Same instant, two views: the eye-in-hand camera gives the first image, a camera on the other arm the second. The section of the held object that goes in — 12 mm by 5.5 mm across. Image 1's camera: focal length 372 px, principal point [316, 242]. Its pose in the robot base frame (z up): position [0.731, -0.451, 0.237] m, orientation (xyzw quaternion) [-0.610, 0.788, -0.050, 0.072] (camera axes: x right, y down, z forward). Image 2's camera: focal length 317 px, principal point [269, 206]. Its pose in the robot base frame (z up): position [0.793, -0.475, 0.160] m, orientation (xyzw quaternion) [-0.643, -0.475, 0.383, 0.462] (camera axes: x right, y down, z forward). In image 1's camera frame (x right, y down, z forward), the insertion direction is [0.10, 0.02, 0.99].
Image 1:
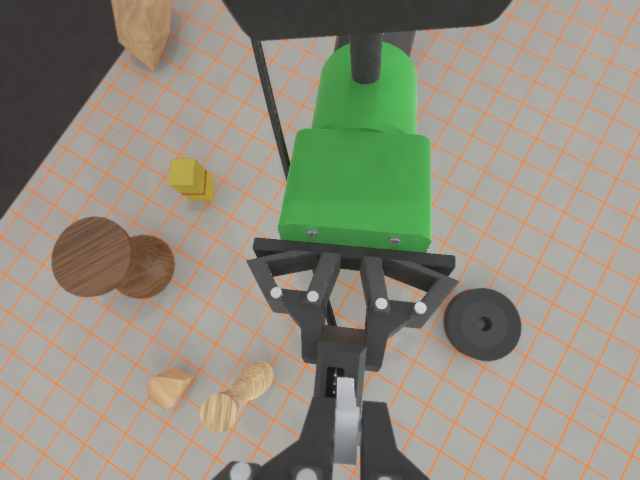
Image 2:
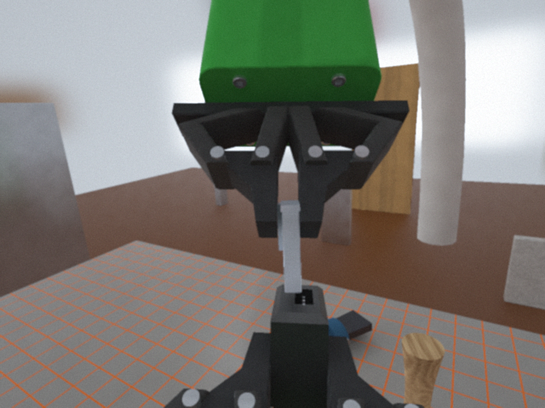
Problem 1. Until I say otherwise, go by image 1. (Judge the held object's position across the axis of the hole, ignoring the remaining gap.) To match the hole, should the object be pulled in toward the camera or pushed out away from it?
Pulled in

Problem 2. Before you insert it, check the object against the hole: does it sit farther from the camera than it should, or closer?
Farther

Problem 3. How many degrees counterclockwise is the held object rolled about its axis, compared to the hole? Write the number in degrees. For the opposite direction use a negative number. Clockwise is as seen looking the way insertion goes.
3

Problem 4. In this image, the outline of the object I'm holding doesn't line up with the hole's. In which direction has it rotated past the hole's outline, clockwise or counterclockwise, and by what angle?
Counterclockwise, 3°.

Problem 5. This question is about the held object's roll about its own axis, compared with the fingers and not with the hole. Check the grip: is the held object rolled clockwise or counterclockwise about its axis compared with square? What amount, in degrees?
0 degrees

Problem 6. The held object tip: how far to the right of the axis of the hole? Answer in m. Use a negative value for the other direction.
0.0038

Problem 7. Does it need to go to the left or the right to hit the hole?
left
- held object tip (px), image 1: [344, 394]
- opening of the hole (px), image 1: [334, 385]
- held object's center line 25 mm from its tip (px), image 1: [345, 431]
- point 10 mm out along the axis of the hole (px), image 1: [332, 396]
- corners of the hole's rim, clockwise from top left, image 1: [327, 366], [344, 368], [341, 404], [324, 402]
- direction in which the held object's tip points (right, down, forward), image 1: [0.06, 0.01, 1.00]
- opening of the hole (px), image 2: [303, 296]
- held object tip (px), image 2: [292, 286]
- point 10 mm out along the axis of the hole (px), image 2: [304, 267]
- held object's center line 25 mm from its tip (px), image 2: [290, 213]
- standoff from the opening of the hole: 0.0028 m
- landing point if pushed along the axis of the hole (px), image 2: [292, 293]
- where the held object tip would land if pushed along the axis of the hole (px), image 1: [344, 391]

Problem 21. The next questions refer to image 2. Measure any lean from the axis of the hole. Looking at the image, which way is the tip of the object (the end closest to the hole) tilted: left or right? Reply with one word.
right

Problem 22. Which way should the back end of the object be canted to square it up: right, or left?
It should be canted right.
